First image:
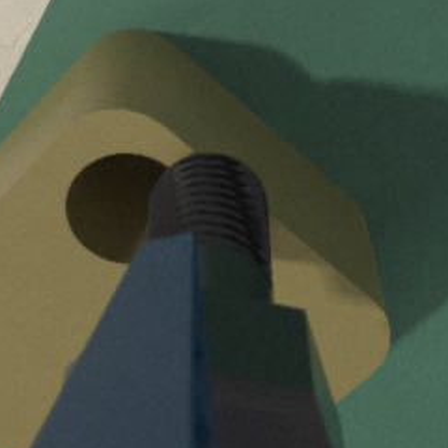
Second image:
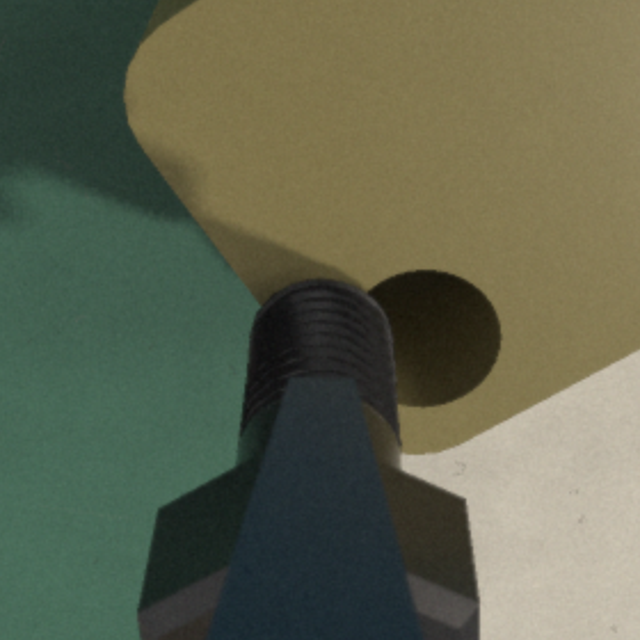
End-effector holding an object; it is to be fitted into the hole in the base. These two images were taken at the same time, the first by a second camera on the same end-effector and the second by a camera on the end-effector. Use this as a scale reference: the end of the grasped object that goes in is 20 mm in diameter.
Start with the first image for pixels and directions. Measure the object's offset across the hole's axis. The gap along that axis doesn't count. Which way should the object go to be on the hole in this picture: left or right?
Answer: left

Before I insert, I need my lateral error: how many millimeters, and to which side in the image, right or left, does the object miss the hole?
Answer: 13 mm, right

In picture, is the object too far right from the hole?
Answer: Yes

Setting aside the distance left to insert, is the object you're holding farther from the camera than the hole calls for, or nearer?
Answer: Nearer

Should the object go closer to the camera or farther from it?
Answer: Farther
